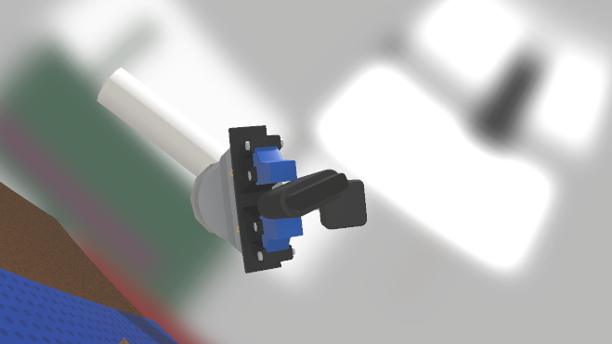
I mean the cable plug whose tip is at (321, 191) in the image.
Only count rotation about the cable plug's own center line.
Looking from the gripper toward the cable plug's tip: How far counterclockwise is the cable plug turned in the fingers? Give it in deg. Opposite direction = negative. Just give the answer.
-17
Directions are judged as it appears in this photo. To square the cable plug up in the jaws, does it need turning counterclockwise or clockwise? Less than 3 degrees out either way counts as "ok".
Clockwise
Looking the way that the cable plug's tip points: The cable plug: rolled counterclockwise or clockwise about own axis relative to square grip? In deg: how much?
17 degrees clockwise
